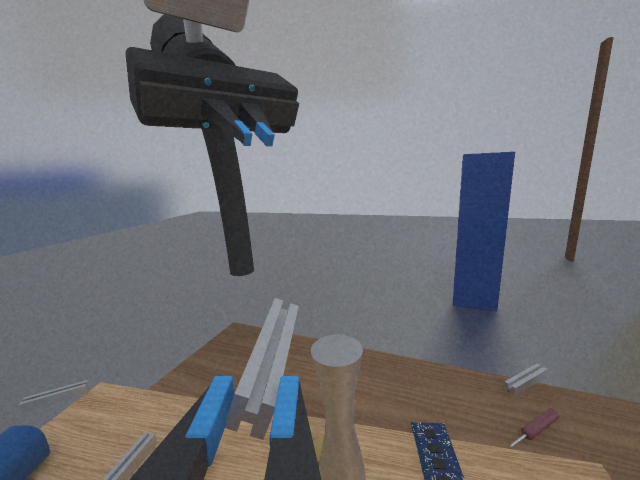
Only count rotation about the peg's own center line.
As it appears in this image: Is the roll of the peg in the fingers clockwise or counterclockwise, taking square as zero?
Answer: clockwise

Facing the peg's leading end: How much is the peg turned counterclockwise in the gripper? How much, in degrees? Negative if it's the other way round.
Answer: 20

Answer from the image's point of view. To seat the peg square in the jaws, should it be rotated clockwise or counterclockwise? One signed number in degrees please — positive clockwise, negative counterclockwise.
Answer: -20
